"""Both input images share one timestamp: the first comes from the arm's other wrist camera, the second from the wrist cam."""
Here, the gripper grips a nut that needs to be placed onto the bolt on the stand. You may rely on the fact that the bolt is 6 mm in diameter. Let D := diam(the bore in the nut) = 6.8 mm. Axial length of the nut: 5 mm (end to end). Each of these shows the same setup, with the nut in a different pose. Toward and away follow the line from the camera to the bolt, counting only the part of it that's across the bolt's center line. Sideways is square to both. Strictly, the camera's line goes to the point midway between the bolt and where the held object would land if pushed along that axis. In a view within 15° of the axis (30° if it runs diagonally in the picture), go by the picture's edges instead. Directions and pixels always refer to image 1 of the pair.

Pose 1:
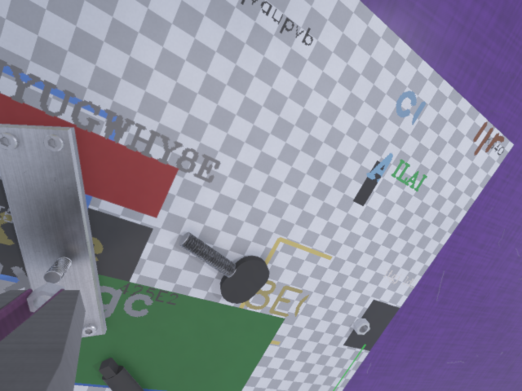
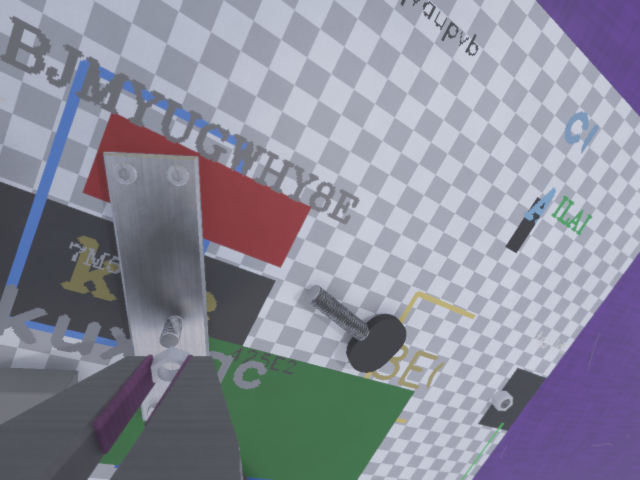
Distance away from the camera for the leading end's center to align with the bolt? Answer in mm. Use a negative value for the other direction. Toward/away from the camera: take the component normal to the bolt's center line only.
-1.1

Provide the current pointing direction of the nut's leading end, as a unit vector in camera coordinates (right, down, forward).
[-0.26, -0.32, 0.91]

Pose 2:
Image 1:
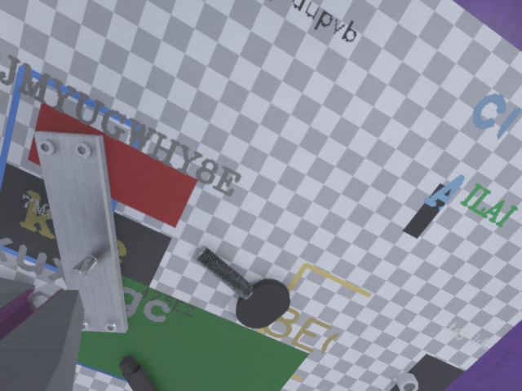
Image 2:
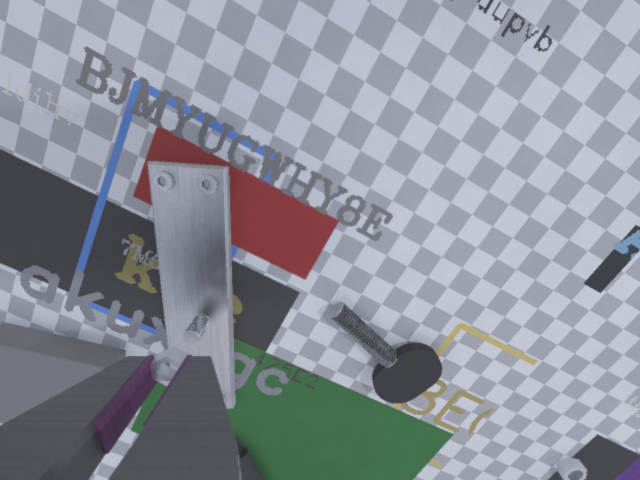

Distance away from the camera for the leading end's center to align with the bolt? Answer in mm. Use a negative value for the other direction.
0.0

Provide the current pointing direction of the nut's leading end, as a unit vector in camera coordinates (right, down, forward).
[0.00, -0.32, 0.95]

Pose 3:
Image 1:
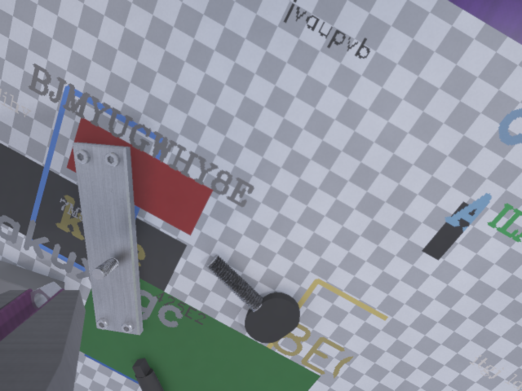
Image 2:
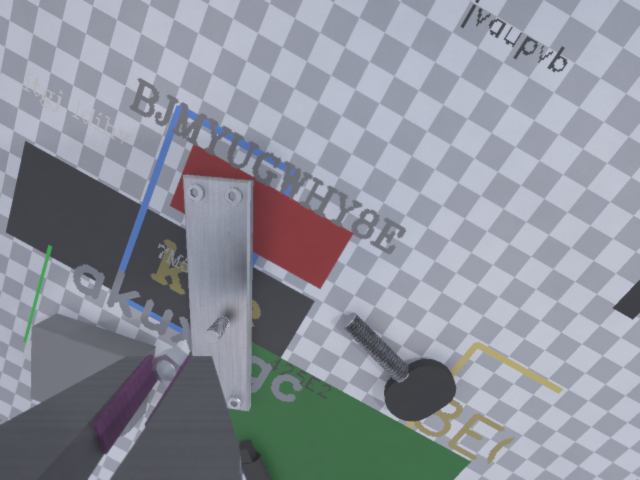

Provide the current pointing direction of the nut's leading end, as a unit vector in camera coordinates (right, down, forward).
[0.25, -0.19, 0.95]
